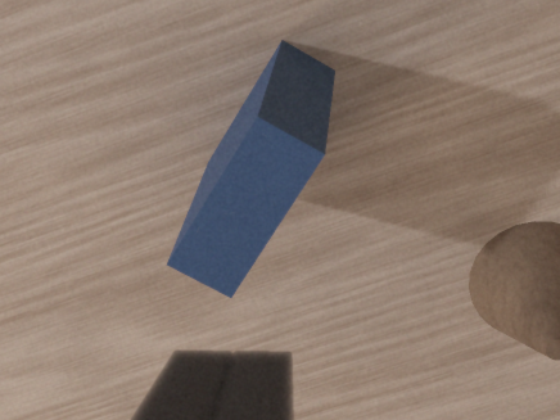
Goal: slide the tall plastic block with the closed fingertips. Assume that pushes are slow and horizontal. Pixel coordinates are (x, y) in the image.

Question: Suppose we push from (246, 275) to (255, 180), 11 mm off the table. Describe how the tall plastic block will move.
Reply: It slides along with almost no turn.
